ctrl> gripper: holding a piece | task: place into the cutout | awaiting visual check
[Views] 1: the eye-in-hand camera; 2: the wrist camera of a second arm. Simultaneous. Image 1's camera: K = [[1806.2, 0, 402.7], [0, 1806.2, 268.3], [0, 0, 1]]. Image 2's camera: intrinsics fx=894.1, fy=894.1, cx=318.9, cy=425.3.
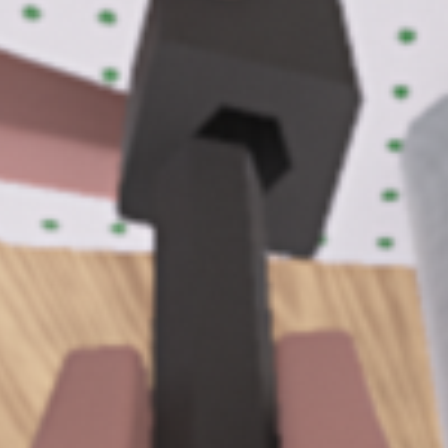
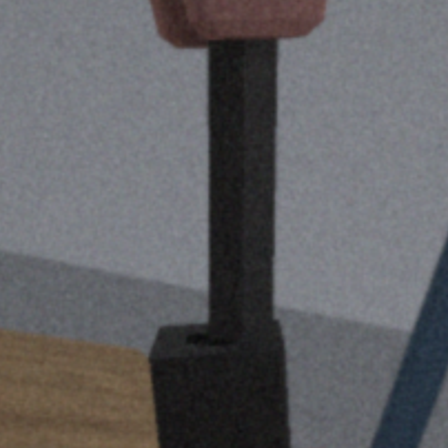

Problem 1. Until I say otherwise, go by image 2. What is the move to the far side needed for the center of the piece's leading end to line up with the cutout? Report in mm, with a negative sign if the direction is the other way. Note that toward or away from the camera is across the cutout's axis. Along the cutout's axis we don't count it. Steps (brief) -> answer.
Image 2: tip at (240, 335), cutout at (218, 337)
Image 1: tip at (209, 183), cutout at (238, 155)
Let g be the gap along the axis, d the offset away from image 2's camera, and s the offset to the right in image 2
s ≈ 3.2 mm
In image 2 it looks 0.1 mm out along the axis: 0.97 g + 0.23 d = 0.1
In image 1 it looks -2.9 mm across the axis (right is positive): 0.97 d - 0.26 s = -2.9
Solving: g = 0.6 mm, d = -2.1 mm
=> 2.1
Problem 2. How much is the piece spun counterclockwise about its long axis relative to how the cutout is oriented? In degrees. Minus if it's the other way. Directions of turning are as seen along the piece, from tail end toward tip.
3
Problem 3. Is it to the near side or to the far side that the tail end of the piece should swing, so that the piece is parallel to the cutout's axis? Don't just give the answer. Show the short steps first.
If it were straight, the piece would be seen about 77° from end-on
It's seen about 79° from end-on
Its tail end leans 79 - 77 = 2° to the far side, so its tip points to the near side
=> Near side
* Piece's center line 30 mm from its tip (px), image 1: (214, 360)
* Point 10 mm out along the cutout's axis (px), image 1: (240, 198)
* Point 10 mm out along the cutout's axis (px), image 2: (212, 268)
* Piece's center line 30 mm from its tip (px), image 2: (241, 115)
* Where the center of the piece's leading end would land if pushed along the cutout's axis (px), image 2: (240, 339)
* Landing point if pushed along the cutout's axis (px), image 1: (208, 181)
